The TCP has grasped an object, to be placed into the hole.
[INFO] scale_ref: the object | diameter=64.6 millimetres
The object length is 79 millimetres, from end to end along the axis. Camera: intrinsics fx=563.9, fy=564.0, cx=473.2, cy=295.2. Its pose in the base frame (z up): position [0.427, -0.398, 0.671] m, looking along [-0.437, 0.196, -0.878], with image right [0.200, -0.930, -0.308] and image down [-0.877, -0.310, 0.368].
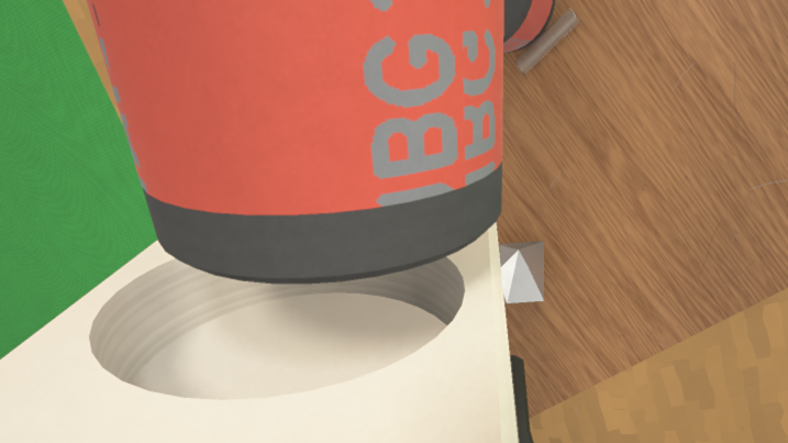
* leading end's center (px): [340, 216]
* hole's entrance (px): [291, 290]
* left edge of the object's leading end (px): [175, 234]
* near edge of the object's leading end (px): [357, 279]
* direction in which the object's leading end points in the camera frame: [0.01, 0.88, 0.47]
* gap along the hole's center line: 0.011 m
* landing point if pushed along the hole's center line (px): [345, 264]

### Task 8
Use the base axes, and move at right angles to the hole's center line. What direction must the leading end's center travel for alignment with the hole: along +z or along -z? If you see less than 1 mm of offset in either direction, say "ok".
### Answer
+z

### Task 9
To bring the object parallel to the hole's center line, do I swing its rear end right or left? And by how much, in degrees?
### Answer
right, 1°

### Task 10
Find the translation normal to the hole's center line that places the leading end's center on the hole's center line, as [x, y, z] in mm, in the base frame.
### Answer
[-1.8, 3.5, 13.8]

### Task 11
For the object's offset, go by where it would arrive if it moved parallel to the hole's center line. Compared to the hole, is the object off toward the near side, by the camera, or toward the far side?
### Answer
Toward the far side, 9 mm.

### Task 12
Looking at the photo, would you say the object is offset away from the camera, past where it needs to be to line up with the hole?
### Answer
Yes

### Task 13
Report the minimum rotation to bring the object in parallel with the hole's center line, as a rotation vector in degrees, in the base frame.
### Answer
[0, 0, -1]
